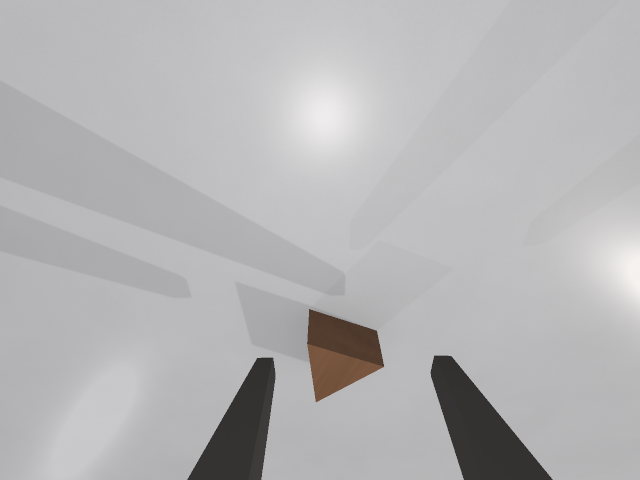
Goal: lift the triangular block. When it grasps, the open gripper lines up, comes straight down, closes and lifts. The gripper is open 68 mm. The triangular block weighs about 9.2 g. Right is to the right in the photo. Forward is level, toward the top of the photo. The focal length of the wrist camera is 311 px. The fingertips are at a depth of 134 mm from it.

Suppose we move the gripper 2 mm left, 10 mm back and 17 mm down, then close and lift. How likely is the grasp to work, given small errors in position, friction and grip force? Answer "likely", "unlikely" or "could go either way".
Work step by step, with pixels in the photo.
Open fingertips: (276, 351) and (414, 349)
Their height above the table: 10 mm
Way in: clear.
The fingers overlap it by 12 mm from their tips.
Width at the pads: 33 mm
Once gripped, the pads press on it head-on.
Weight: about 9.2 g
Center of mass: (334, 353), 6 mm horizontally from the middle of where it's gripped
The pads can hold that.
Answer: likely

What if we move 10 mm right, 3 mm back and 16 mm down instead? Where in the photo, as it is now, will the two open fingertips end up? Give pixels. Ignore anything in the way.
(300, 342) and (441, 340)

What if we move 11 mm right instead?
(300, 366) and (458, 364)

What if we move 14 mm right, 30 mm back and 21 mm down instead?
(308, 371) and (435, 370)

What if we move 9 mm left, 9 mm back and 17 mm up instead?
(247, 417) and (418, 415)

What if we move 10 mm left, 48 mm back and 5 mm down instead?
(262, 419) and (392, 418)

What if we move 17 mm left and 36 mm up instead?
(209, 454) and (413, 453)
